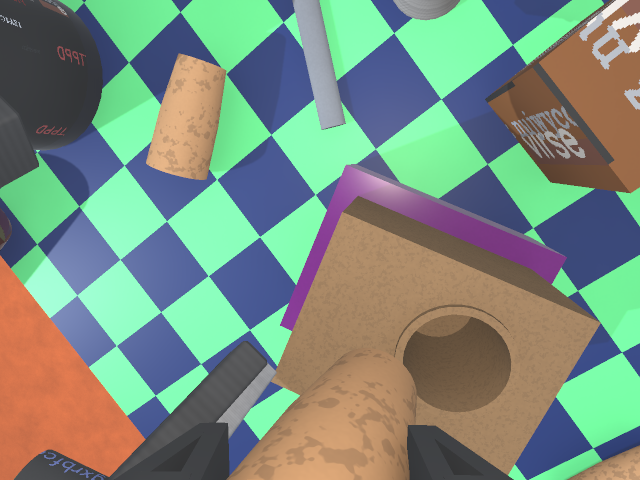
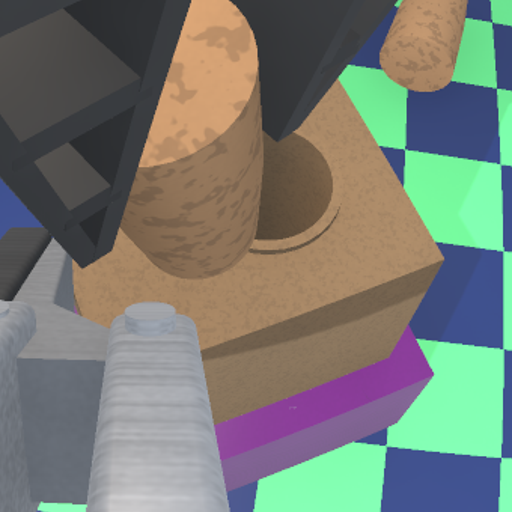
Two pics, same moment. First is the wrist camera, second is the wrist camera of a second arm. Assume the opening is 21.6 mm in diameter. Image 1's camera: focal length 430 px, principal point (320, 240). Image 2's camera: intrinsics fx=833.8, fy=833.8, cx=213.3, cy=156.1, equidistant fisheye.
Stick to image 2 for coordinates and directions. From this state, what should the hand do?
Swing the grasped stopper's tail end 7° right and 8° away from the camera, pivoting on its leading end. Move the grasped stopper 9.7 mm right and 13.8 mm away from the camera. Then guide it straight in.
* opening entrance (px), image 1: (455, 364)
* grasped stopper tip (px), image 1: (371, 389)
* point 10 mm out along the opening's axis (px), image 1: (463, 389)
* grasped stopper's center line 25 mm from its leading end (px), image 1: (330, 478)
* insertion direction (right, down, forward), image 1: [0.16, -0.18, 0.97]
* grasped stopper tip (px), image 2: (196, 222)
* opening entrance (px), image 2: (265, 180)
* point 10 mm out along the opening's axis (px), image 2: (270, 144)
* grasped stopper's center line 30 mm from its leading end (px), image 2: (161, 116)
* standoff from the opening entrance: 9.3 mm
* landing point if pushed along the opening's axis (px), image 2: (196, 252)
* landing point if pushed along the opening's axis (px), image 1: (373, 367)
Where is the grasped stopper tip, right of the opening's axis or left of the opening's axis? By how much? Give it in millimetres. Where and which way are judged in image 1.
left, 16.9 mm
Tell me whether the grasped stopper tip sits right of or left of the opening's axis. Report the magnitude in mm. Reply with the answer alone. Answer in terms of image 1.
left, 16.9 mm
